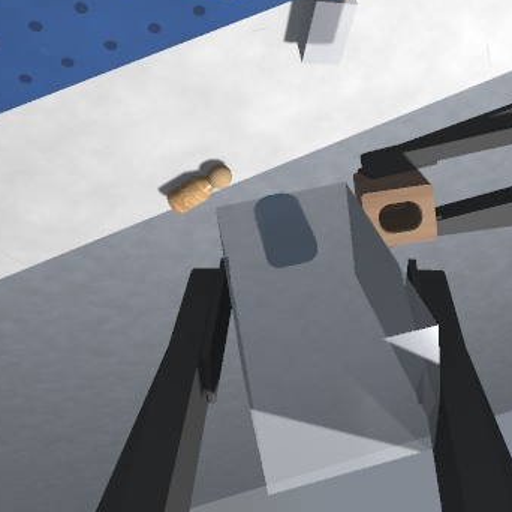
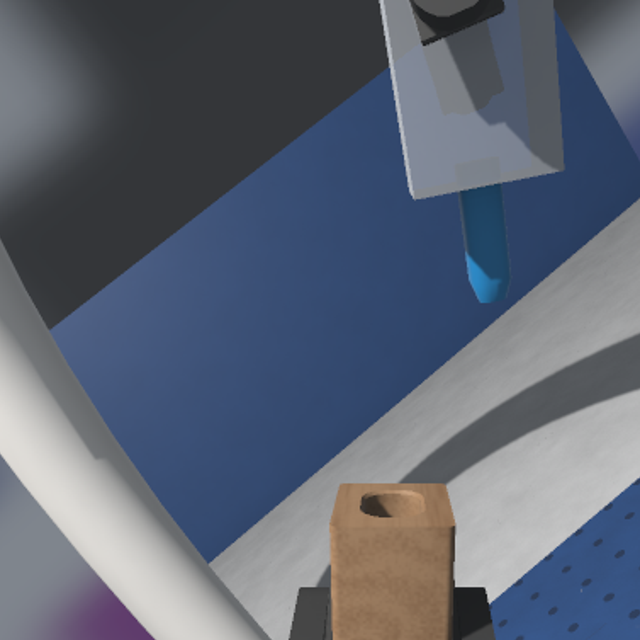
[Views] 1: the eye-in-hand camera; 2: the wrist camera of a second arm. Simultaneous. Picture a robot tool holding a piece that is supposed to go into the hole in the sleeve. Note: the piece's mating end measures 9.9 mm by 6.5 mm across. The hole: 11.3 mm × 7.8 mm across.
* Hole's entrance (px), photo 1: (399, 217)
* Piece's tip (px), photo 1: (274, 203)
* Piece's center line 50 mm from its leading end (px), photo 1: (327, 348)
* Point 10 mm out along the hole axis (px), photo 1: (406, 229)
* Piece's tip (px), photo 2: (491, 297)
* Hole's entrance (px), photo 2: (392, 502)
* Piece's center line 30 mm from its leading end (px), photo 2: (468, 93)
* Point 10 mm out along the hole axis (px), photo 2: (392, 430)
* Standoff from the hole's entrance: 26 mm
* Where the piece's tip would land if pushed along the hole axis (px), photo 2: (485, 450)
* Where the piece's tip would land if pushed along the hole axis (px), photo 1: (277, 174)

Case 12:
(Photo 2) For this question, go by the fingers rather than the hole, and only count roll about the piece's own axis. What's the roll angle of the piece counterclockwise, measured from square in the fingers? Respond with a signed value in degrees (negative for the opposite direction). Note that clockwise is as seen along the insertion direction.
+7

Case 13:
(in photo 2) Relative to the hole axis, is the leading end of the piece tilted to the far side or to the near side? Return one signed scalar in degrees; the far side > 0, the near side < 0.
+10

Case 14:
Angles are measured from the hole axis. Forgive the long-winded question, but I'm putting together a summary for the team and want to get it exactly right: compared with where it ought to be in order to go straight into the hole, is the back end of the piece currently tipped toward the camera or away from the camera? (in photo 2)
Toward

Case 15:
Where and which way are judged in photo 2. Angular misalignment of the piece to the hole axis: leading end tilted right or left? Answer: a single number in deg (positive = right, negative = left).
+10

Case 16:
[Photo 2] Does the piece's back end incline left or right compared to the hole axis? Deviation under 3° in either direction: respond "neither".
Left

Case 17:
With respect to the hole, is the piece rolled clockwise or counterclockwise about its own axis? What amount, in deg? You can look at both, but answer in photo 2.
0°

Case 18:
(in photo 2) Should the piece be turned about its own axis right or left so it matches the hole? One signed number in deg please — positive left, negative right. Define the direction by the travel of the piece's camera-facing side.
0

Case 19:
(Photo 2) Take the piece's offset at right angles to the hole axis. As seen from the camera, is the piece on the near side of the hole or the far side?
far

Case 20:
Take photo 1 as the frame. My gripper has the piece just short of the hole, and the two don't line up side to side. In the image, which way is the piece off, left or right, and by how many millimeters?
Left, 28 mm

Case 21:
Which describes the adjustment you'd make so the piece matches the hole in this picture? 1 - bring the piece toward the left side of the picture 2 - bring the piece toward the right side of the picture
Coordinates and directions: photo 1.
2
